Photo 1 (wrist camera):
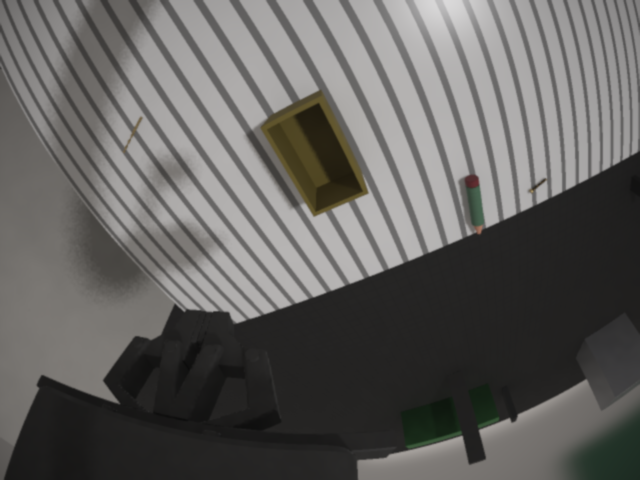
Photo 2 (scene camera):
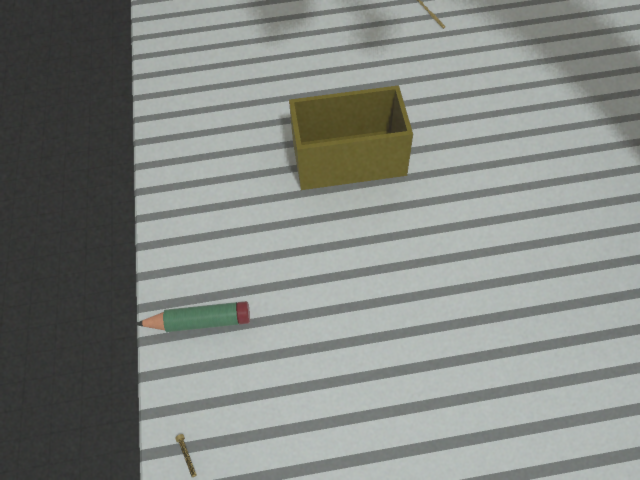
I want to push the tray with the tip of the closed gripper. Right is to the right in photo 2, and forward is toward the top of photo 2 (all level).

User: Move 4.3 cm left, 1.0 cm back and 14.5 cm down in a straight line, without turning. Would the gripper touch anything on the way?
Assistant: No.
